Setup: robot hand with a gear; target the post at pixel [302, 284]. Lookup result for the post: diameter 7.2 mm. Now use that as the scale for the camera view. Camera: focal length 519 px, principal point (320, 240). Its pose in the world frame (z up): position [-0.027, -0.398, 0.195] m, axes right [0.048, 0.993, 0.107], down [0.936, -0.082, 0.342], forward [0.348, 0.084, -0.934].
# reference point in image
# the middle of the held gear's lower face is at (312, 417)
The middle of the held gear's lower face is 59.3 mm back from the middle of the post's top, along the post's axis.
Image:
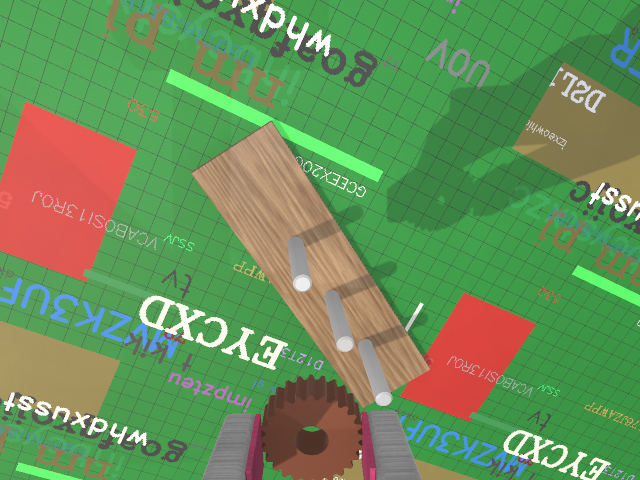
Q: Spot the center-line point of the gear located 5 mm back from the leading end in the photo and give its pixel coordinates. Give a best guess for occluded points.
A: (312, 429)

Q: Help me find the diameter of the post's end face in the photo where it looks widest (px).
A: 15 px

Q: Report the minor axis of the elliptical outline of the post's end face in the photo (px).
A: 13 px

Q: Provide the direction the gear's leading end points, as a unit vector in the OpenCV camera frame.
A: [-0.01, -0.28, 0.96]

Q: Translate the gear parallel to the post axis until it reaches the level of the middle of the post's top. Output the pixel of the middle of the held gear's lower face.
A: (297, 314)

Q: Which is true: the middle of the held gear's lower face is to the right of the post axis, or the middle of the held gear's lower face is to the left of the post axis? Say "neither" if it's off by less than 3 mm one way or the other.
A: Left

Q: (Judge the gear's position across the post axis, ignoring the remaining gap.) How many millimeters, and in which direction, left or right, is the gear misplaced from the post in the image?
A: 4 mm, left

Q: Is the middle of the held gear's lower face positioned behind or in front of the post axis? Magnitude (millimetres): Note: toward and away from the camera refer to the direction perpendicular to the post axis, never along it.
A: Behind, 12 mm

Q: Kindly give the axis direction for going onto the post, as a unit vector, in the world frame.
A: [0.00, 0.00, -1.00]

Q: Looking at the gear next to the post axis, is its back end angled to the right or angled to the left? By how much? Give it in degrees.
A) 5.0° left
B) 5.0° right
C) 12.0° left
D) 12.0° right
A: A

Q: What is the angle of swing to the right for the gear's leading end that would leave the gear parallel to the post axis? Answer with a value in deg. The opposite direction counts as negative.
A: -5.0

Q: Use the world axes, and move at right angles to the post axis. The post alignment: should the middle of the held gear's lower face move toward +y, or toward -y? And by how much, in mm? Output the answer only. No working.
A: +y, 3 mm

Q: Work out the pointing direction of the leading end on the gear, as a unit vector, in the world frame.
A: [0.07, 0.09, -0.99]

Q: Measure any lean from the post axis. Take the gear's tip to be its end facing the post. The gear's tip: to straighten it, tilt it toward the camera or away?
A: Toward, by 4.5°.

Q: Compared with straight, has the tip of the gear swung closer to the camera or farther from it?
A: farther
